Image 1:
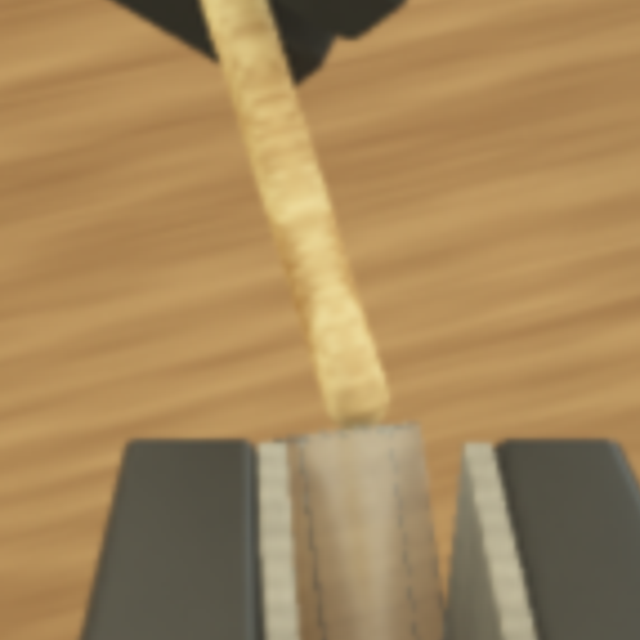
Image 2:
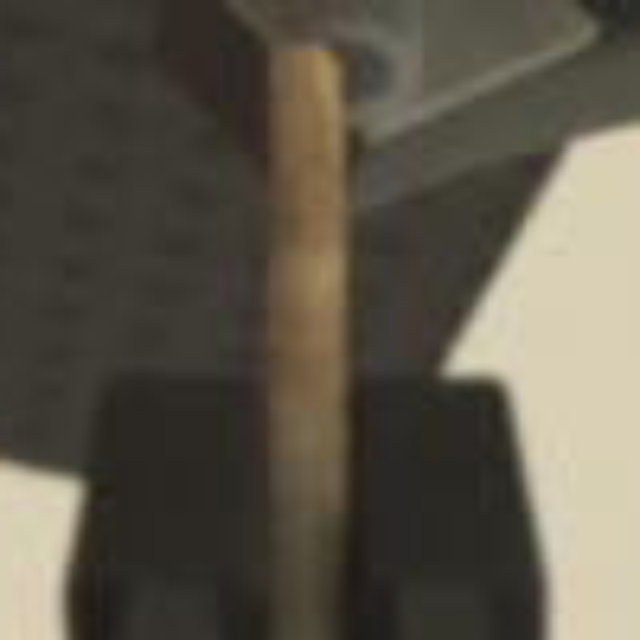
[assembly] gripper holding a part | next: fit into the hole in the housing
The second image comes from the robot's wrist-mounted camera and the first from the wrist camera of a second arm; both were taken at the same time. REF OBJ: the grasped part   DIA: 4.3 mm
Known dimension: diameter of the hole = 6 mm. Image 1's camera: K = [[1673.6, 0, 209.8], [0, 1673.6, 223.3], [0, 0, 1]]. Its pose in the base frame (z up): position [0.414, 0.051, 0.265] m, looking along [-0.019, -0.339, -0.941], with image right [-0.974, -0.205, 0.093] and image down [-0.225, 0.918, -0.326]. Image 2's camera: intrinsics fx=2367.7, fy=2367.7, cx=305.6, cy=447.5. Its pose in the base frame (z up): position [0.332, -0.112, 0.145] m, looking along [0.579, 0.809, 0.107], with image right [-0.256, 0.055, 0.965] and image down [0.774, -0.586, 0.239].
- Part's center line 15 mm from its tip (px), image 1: (300, 217)
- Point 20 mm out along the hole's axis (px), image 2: (350, 327)
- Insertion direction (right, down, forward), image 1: [0.11, 0.98, -0.17]
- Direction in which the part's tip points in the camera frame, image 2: [0.00, -0.92, 0.39]
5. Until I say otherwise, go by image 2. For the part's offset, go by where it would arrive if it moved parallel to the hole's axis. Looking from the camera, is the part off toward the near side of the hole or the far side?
Near side
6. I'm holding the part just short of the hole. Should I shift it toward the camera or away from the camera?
I should shift it away from the camera.
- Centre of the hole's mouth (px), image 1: (344, 433)
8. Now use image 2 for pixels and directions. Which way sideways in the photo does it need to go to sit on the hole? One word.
right
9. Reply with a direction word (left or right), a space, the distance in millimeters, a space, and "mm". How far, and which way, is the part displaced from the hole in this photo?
left 2 mm
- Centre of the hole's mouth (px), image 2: (345, 75)
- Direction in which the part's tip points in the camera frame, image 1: [0.29, 0.95, -0.11]
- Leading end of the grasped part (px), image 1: (365, 429)
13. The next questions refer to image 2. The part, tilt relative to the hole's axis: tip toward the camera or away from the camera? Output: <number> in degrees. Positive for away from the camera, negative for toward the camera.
-11
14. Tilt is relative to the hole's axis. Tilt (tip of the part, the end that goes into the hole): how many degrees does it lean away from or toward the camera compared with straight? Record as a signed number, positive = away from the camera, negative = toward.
-11°
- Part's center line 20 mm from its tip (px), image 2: (306, 336)
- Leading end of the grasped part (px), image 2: (306, 48)
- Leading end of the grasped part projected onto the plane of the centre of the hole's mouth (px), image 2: (306, 46)
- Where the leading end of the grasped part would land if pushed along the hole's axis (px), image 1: (366, 432)
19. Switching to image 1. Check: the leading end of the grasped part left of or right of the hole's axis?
Right
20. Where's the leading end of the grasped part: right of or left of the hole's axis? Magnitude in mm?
Right, 1 mm
